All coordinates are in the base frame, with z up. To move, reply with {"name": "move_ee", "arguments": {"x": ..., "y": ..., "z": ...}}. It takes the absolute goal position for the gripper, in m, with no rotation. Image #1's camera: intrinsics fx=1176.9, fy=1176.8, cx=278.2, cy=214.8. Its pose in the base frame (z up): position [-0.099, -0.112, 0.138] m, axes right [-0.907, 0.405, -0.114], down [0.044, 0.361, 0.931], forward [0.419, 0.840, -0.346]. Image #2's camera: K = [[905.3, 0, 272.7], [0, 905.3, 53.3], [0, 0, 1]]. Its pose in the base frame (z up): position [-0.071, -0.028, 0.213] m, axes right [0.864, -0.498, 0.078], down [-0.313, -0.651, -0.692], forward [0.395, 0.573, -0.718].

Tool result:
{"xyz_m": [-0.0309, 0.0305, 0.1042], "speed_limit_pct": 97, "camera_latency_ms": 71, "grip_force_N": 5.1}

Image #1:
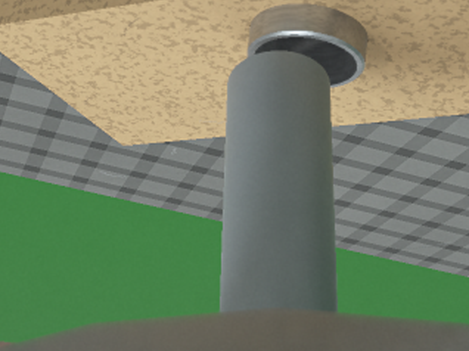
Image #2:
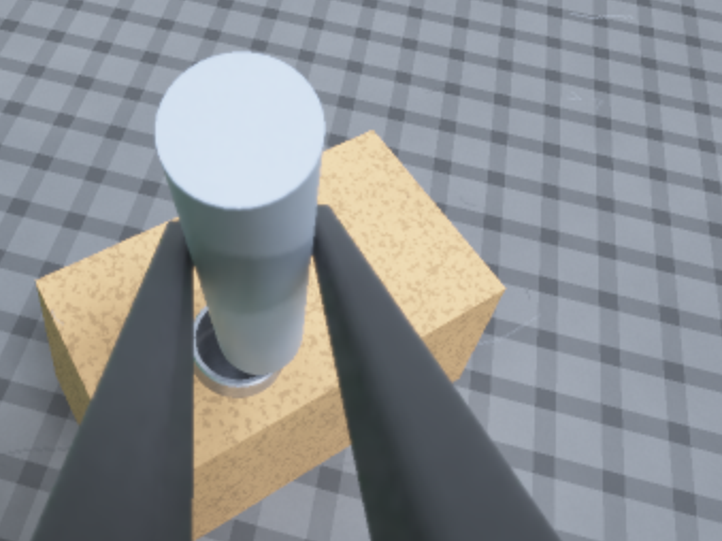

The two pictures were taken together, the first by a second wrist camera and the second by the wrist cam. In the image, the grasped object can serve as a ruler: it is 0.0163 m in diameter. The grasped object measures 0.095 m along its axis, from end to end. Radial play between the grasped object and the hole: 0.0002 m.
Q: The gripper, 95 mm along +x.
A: {"name": "move_ee", "arguments": {"x": 0.0641, "y": 0.0305, "z": 0.1042}}
